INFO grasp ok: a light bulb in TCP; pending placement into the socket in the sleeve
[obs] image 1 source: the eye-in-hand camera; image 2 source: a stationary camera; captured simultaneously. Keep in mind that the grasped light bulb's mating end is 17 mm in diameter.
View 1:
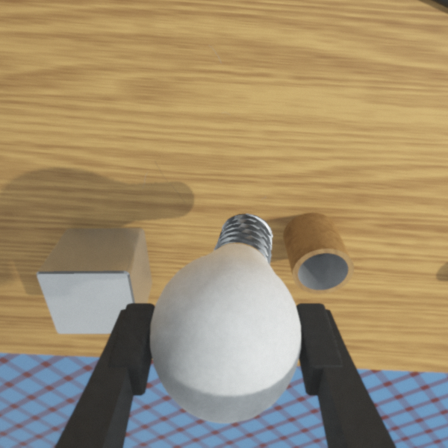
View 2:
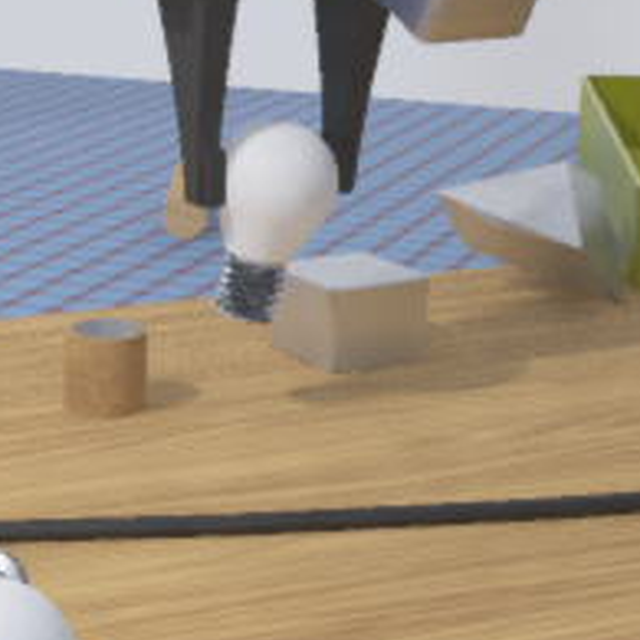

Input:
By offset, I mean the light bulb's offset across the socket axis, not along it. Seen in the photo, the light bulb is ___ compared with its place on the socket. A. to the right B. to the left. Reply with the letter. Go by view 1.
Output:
B

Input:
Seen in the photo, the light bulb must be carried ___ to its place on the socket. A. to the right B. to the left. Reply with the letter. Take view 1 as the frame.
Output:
A

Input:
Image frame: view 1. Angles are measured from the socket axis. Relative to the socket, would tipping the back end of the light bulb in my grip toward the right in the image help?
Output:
Yes

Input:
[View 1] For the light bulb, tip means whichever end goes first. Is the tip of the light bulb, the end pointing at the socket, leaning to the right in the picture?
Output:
Yes

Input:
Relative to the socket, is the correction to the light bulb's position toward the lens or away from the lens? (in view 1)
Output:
Away from the lens

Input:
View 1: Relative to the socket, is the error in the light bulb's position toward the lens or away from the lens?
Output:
Toward the lens

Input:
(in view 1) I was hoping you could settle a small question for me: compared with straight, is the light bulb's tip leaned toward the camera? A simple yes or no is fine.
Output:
No

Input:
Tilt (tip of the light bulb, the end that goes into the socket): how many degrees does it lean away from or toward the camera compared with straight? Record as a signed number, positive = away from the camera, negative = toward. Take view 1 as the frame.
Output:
7.3°
